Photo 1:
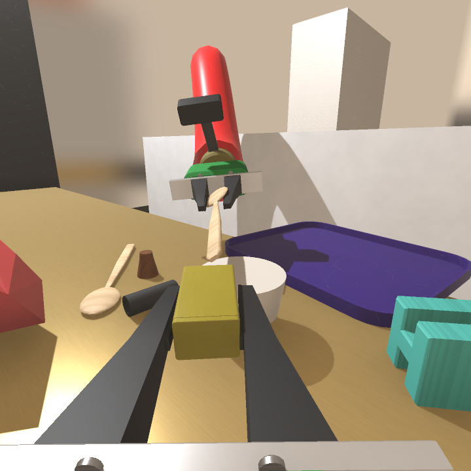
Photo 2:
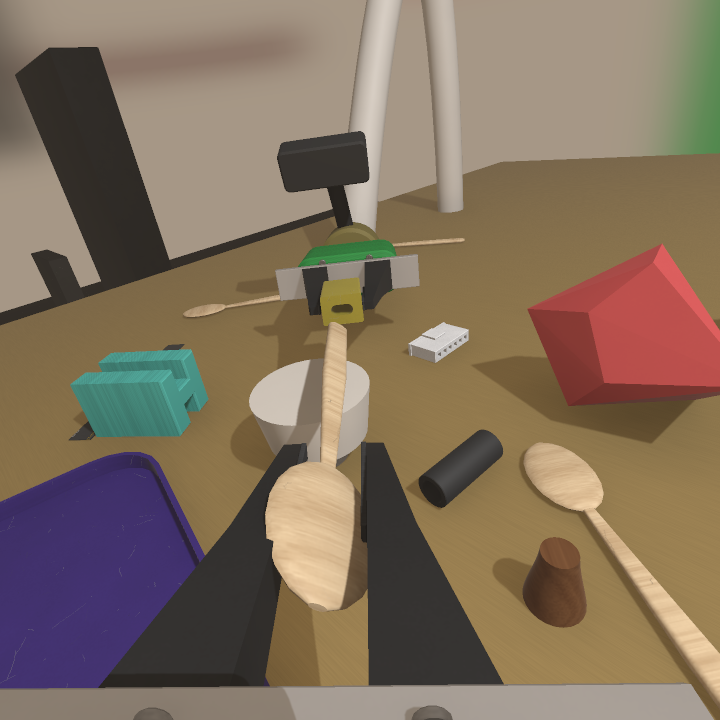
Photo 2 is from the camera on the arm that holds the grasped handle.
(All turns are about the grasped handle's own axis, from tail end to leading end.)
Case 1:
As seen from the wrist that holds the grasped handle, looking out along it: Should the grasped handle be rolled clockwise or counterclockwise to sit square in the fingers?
counterclockwise
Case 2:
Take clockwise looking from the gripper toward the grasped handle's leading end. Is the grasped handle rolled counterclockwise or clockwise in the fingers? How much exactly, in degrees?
clockwise, 31°
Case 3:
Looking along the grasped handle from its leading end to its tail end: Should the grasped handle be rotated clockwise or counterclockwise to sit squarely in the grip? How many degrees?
clockwise, 31°
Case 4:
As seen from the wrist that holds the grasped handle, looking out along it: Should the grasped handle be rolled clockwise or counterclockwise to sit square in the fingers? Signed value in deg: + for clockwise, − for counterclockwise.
-31
